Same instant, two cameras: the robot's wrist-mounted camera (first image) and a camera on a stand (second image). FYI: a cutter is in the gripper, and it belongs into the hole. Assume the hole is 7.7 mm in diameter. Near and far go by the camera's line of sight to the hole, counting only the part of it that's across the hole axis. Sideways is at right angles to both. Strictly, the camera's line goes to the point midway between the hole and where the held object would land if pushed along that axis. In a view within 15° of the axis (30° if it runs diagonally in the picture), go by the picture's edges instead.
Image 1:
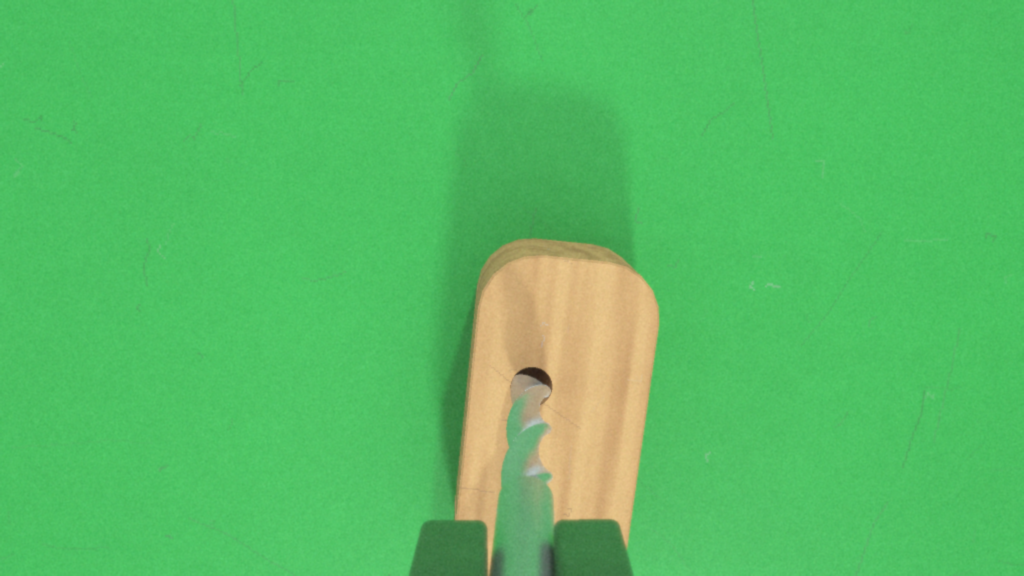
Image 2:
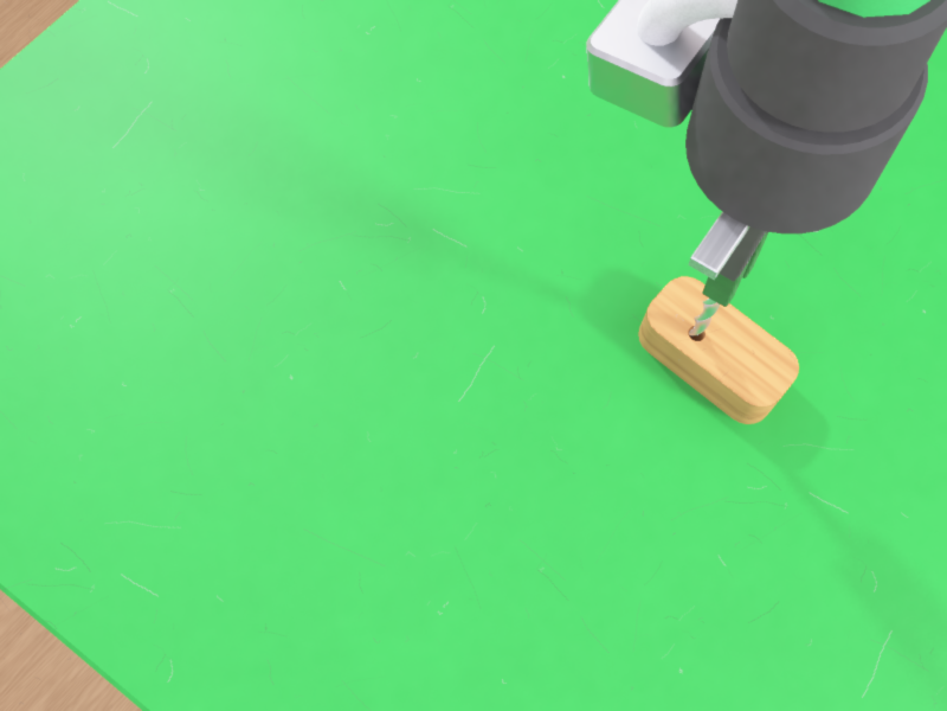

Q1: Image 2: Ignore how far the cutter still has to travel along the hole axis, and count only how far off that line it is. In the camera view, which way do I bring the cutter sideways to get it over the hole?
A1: To the right
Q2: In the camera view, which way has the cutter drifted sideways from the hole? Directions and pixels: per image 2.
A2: To the left
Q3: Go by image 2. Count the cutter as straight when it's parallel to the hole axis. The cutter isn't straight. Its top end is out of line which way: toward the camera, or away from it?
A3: toward
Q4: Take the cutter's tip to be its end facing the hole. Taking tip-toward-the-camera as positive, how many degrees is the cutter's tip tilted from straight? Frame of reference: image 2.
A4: -5 degrees
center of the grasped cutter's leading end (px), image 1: (530, 386)
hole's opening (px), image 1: (531, 387)
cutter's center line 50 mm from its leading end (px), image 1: (525, 512)
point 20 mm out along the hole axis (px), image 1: (539, 424)
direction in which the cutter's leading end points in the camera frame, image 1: [0.04, -0.21, 0.98]
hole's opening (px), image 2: (696, 333)
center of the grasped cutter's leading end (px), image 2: (696, 331)
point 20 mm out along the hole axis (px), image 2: (707, 314)
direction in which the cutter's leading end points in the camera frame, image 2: [-0.02, 0.33, 0.95]
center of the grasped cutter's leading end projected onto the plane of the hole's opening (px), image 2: (695, 332)
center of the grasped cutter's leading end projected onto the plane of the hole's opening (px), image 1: (530, 383)
